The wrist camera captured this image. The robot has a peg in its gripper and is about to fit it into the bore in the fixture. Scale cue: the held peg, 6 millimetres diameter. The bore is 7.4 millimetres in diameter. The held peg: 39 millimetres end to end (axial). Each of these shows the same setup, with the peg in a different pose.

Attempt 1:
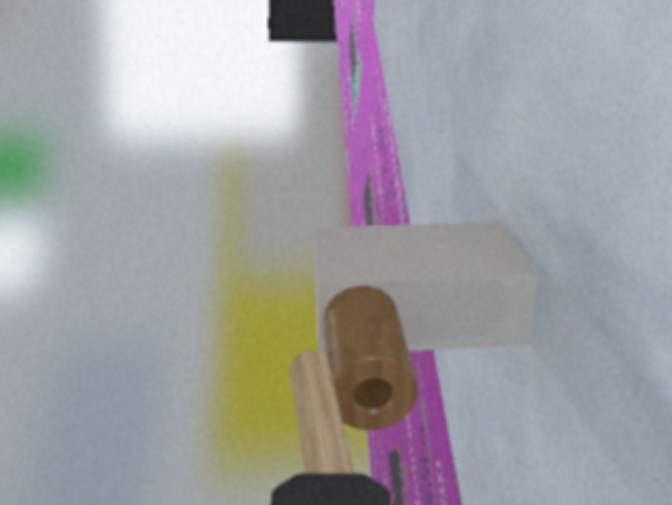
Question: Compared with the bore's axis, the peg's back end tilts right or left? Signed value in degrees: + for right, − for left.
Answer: 8.0
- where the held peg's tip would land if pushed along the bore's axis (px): (306, 309)

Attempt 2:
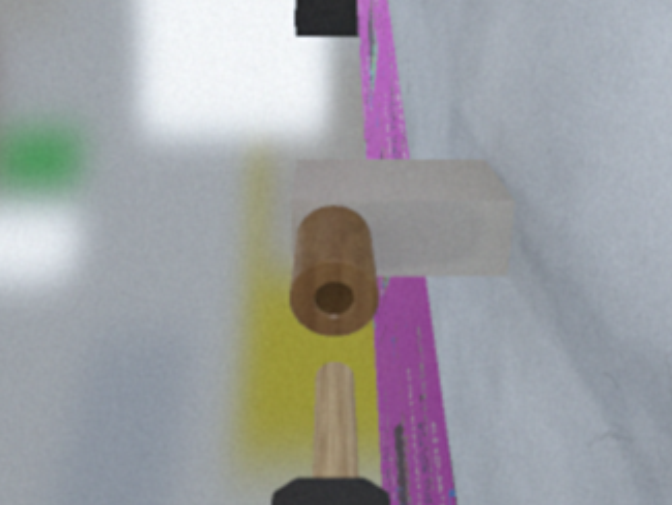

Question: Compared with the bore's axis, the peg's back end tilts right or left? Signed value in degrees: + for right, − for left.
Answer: 0.0
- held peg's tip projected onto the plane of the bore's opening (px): (334, 300)

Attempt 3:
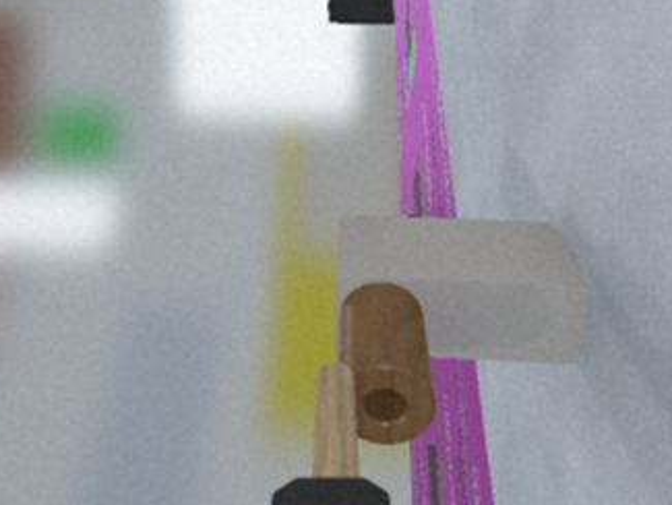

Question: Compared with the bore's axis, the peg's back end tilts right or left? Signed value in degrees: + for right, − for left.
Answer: 3.7
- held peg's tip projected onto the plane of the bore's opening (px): (335, 357)

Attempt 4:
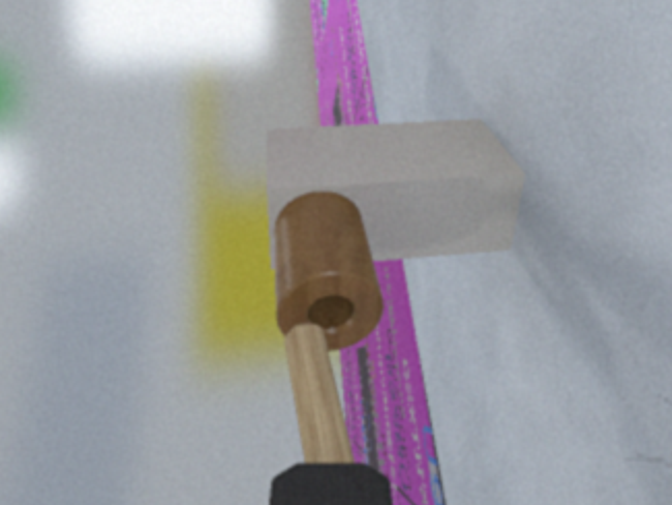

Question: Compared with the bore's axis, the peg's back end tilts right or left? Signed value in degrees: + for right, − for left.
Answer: 6.7
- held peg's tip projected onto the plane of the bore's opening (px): (301, 312)

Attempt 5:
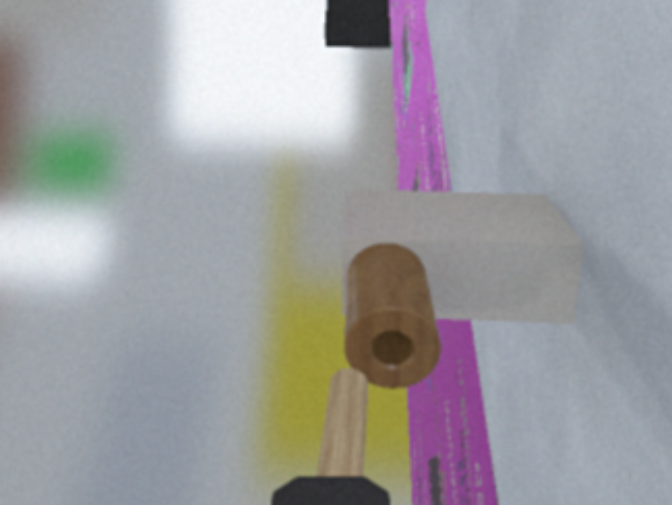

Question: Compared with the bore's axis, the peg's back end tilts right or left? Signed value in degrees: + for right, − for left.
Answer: -3.4
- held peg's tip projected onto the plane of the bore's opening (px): (350, 334)

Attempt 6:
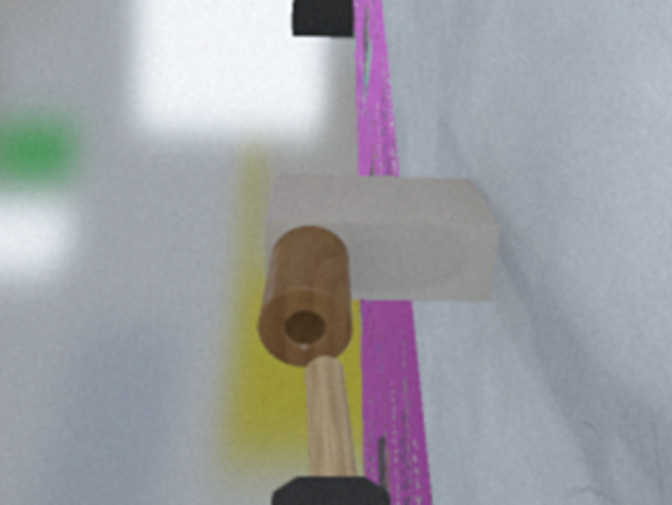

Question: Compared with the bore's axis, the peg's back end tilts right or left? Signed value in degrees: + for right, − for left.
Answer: 5.0
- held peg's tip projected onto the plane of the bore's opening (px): (324, 316)

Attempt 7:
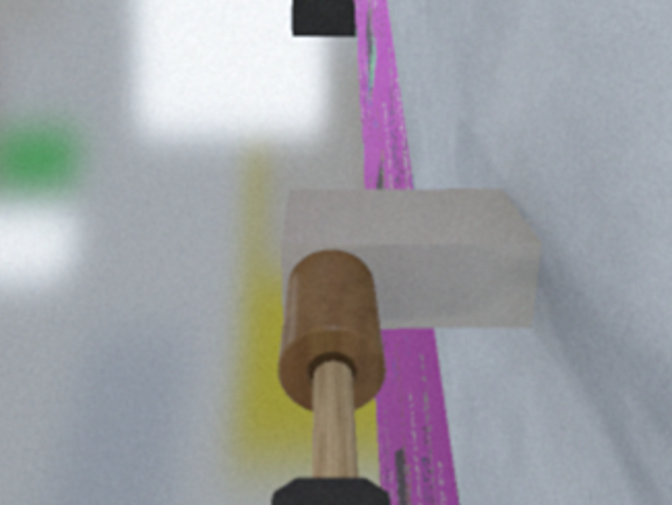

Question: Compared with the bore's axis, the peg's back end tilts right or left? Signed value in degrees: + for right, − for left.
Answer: 0.6
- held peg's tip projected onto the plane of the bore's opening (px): (332, 371)

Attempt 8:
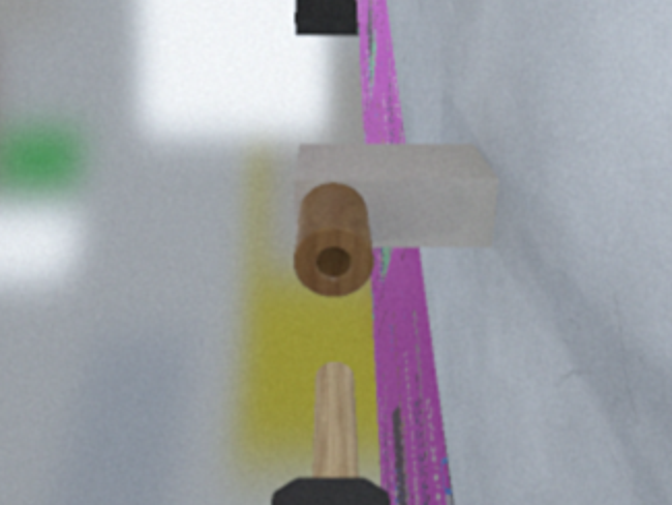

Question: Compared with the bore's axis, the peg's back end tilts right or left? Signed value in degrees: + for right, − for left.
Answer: 0.0
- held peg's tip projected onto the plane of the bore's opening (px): (333, 263)
